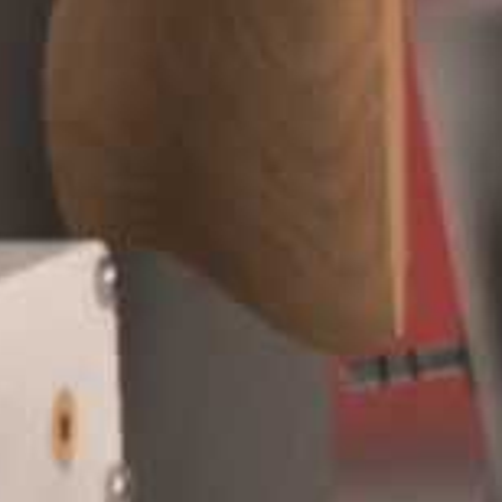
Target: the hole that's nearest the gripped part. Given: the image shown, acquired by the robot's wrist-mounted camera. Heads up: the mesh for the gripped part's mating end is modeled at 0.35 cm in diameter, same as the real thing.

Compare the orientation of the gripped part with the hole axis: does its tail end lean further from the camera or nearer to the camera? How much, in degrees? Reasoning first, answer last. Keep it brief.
If it were straight, the gripped part would be seen about 85° from end-on
It's seen about 81° from end-on
Its tail end leans 85 - 81 = 4° nearer to the camera, so its tip points further from the camera
So: 4 degrees nearer
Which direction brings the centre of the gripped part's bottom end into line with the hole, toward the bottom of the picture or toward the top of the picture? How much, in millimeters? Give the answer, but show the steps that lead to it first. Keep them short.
Tip at (343,375), hole at (64,428)
Gap along the axis ≈ 32.5 mm
Pushed straight in, it lands at (57,380)
Its miss has a component of 47.4 px toward the top of the picture
Scale that way ≈ 8.86 px/mm
Offset = 47.4 / 8.86 = 5.3 mm
So: 5.3 mm down
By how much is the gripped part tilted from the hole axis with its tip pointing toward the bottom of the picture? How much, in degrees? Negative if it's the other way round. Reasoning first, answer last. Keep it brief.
Tip at (343,375)
10 mm back along its center line: (430,360)
If it were straight, that would be at (431,373)
The difference has a component of 12.5 px toward the top of the picture
At about 8.9 px/mm, that's 12.5 / 8.9 = 1.4 mm
Its tail end leans asin(1.4 / 10) = 8° that way, so its tip points toward the bottom of the picture
So: 8
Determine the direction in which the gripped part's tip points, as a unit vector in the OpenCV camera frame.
[-0.98, 0.17, 0.05]
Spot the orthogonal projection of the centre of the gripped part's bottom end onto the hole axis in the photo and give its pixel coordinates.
(346,422)
